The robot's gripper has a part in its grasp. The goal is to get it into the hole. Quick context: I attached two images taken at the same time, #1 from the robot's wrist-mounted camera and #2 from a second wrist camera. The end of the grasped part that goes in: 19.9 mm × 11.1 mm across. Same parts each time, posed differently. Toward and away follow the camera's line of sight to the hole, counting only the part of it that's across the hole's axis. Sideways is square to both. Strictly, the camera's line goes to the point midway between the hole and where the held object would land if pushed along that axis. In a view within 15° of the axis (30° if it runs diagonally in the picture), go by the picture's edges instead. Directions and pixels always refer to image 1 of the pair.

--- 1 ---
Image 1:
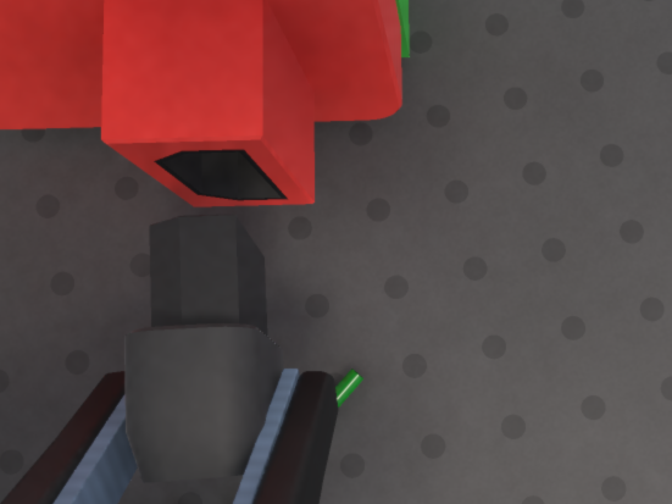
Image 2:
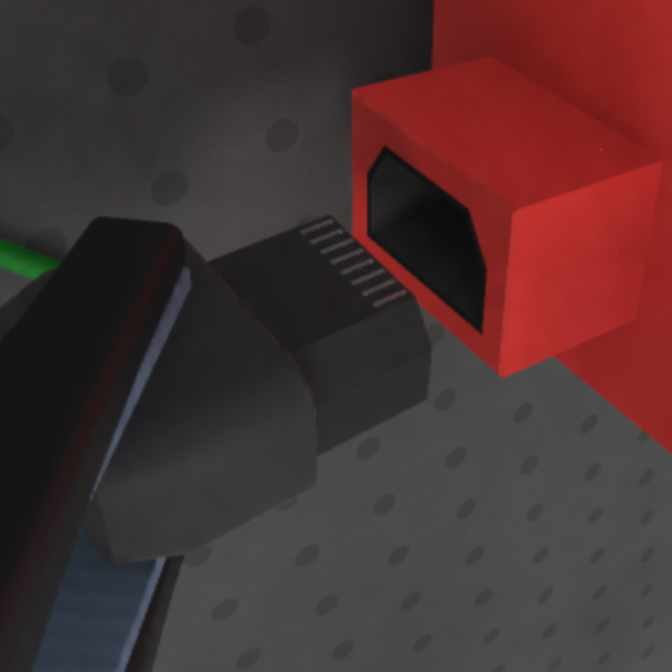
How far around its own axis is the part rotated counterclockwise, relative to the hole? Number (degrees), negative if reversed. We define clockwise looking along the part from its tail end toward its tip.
-7
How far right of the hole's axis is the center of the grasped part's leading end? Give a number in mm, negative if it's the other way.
-1.7
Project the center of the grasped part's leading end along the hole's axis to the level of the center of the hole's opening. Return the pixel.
(209, 162)

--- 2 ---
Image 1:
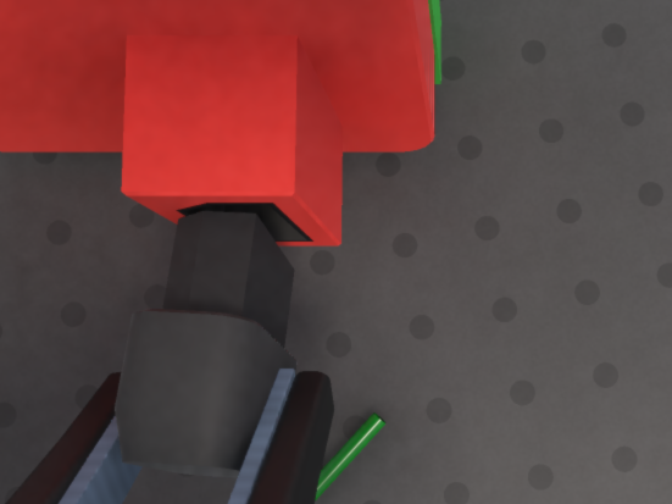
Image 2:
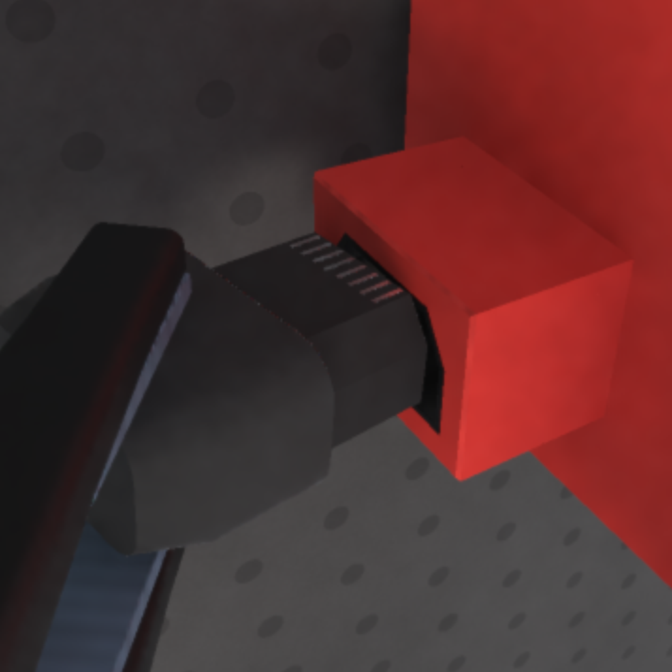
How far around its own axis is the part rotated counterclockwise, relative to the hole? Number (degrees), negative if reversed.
0
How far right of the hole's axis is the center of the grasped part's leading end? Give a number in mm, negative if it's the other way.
-1.2
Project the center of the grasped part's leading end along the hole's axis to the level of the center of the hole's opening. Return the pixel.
(238, 226)

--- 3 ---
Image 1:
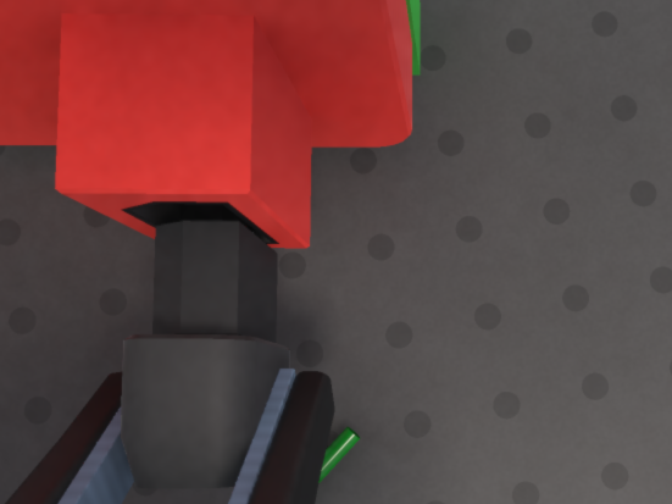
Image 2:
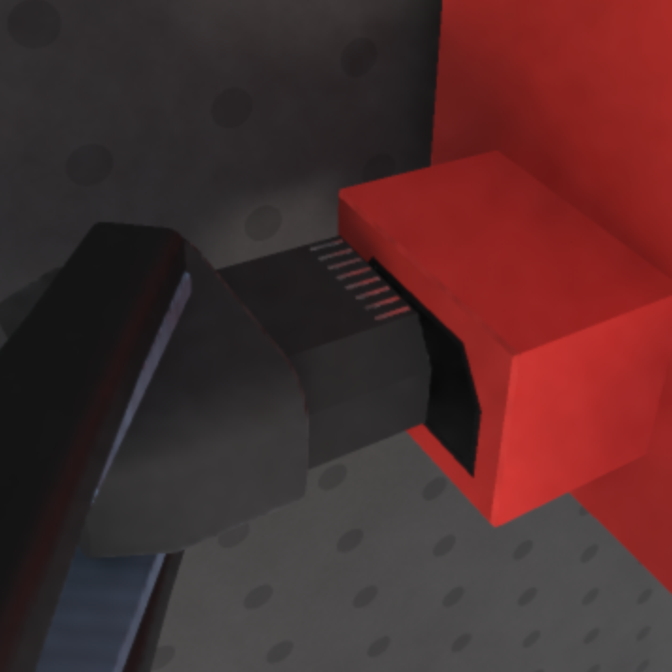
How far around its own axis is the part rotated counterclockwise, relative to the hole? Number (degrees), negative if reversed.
-2
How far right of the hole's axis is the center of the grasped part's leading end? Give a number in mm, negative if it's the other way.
+1.9
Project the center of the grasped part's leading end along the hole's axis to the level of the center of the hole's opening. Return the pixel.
(218, 235)
